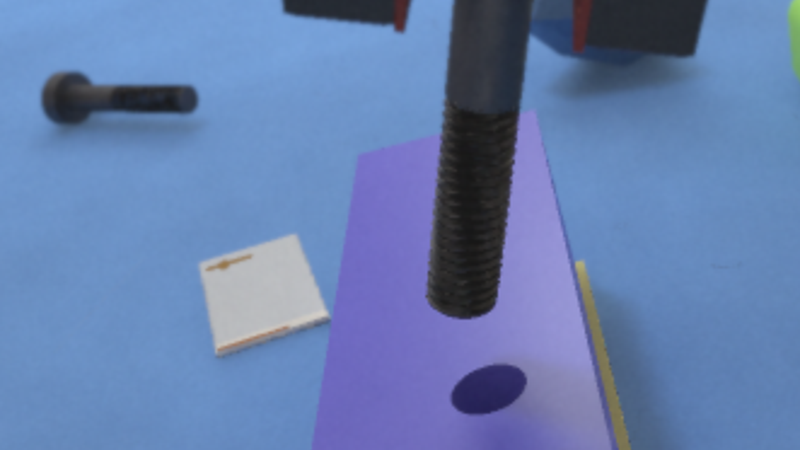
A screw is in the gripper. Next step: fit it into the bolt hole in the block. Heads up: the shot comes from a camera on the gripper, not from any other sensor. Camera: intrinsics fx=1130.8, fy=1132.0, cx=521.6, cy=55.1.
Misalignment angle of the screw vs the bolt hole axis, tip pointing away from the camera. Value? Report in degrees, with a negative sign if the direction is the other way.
8

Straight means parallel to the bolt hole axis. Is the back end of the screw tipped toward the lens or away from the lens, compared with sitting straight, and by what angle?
Toward the lens, 8°

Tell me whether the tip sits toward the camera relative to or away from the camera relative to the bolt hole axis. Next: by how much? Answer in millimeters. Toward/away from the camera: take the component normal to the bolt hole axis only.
Away, 4 mm

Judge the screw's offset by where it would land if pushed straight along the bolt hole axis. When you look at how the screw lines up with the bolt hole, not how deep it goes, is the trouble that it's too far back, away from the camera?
Yes

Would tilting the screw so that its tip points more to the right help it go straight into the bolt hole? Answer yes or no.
yes

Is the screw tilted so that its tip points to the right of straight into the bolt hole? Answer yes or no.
no

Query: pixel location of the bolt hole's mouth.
[488, 388]

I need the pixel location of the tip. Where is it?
[461, 298]

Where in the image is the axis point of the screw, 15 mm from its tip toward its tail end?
[478, 135]

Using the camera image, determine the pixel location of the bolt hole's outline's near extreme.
[495, 411]

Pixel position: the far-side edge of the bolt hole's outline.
[482, 367]

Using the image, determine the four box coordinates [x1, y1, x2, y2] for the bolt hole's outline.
[450, 364, 526, 415]

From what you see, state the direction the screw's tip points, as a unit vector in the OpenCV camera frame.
[-0.11, 0.91, 0.39]

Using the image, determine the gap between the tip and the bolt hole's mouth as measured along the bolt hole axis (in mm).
6 mm

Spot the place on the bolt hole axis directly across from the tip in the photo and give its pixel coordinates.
[468, 322]

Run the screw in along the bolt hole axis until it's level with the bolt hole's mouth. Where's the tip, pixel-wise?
[480, 362]
